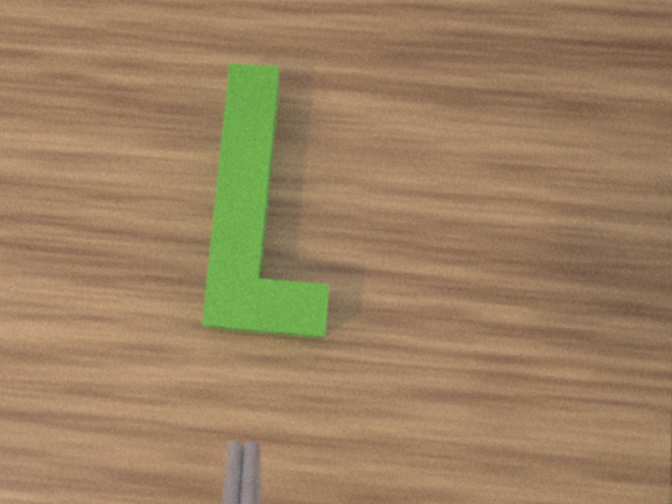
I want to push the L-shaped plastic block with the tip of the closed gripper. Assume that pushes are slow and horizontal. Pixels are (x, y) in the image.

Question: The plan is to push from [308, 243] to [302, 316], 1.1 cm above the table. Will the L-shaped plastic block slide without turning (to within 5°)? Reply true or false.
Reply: false

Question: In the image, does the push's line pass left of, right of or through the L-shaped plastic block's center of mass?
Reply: Right of it

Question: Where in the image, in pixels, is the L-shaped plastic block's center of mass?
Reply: [252, 222]

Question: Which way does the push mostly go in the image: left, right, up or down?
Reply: down
